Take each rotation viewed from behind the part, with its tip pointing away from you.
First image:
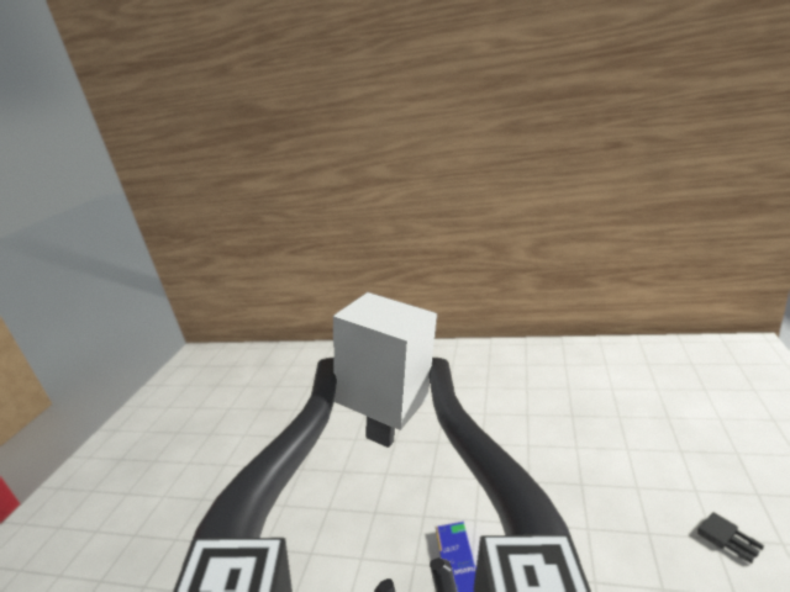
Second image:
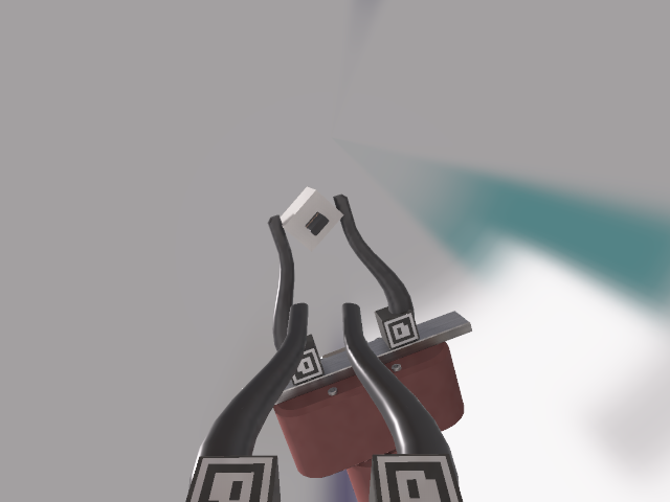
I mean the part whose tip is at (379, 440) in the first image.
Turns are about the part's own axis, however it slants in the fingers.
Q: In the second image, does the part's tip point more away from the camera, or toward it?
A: toward
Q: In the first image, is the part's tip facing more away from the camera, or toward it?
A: away
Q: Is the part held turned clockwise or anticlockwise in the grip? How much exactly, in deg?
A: 31 degrees clockwise
